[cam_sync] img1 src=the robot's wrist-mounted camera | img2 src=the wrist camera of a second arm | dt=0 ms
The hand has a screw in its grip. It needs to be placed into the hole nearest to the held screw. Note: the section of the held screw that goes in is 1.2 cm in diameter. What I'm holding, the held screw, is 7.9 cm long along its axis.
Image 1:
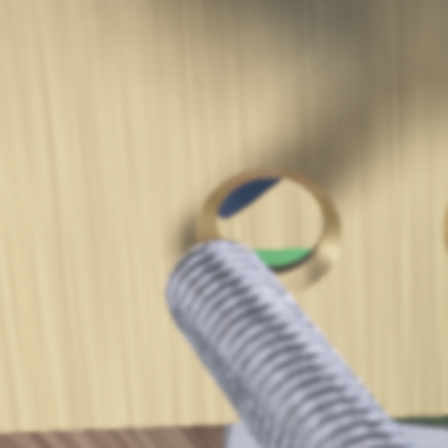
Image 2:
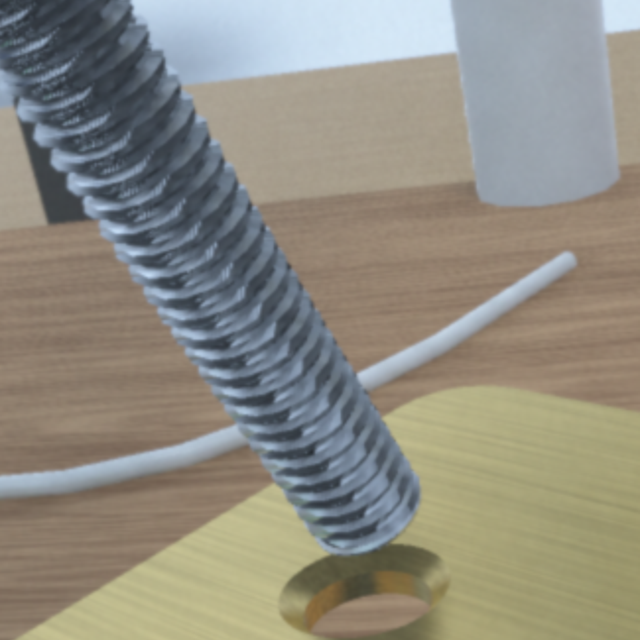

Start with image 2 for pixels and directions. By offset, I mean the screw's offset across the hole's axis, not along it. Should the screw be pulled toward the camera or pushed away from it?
pulled

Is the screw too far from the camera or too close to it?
Too far from the camera, by 7 mm.

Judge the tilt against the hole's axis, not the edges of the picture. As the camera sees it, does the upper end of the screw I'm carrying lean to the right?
No

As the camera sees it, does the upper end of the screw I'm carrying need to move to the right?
Yes

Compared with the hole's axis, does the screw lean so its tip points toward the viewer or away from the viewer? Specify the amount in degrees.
Away, 14 deg

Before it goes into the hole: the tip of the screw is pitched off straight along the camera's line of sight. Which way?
Away from the lens
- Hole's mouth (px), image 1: (269, 234)
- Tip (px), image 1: (213, 285)
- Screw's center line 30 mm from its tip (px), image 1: (309, 412)
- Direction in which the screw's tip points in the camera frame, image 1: [-0.45, -0.39, 0.80]
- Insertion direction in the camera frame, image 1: [-0.09, -0.42, 0.90]
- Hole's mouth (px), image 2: (364, 588)
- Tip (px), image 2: (369, 513)
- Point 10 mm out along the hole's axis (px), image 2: (345, 495)
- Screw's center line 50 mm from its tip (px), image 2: (91, 81)
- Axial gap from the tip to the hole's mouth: 4 mm
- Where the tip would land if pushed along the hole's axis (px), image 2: (376, 546)
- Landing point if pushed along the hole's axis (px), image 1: (215, 270)

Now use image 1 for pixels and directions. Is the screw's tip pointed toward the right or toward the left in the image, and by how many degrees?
Toward the left, 21°
